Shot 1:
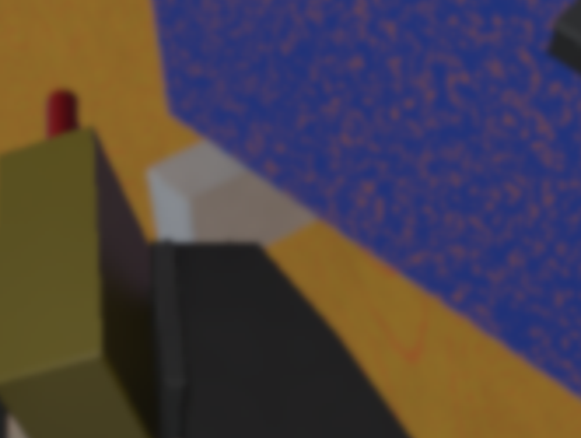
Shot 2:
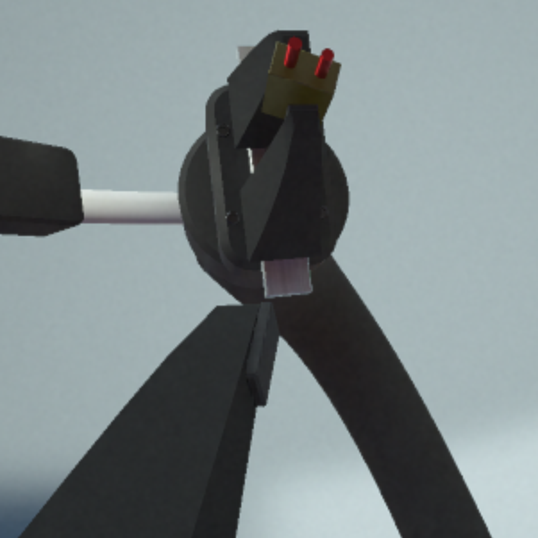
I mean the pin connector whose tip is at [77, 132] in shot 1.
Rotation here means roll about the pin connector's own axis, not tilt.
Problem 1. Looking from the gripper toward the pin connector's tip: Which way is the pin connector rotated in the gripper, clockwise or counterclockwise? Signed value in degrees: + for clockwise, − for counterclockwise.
-20
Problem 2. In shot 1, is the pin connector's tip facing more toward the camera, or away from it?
away
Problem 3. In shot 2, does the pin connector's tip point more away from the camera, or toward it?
toward
